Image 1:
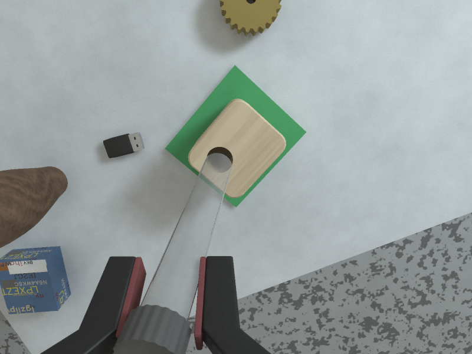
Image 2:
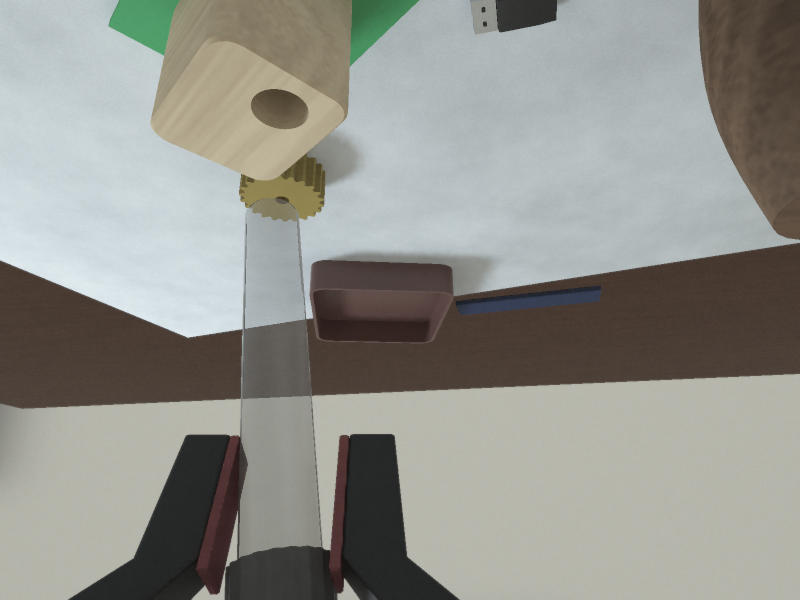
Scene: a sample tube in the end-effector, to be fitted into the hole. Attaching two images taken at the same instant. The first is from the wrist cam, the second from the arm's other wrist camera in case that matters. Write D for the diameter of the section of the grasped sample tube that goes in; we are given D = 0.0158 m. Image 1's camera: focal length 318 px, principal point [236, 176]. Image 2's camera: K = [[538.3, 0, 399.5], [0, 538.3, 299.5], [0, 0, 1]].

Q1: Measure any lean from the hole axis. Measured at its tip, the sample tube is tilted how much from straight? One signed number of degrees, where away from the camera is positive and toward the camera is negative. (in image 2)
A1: +19°
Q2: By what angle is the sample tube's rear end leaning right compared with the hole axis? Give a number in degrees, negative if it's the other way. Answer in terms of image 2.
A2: 4
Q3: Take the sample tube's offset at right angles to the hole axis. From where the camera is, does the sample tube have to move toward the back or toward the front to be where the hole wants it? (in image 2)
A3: front
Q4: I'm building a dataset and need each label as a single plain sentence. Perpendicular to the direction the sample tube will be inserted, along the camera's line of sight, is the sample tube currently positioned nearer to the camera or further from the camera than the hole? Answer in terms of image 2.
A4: It is positioned further from the camera.
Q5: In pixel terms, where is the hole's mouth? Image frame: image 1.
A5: [219, 160]
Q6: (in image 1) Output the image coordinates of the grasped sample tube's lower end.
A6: [218, 164]
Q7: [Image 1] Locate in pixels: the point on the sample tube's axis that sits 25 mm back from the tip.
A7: [209, 189]
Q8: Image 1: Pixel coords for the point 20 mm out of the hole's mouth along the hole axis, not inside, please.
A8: [218, 166]
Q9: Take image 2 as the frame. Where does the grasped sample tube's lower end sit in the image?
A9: [272, 216]
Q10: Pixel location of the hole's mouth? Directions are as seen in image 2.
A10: [280, 110]
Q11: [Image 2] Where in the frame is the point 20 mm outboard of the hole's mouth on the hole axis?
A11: [274, 162]
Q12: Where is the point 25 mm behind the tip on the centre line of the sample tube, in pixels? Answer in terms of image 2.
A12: [273, 276]
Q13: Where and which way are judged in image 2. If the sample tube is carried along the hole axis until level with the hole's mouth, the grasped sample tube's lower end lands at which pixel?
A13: [281, 120]
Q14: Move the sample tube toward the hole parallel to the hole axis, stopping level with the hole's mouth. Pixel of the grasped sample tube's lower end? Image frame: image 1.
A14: [220, 152]
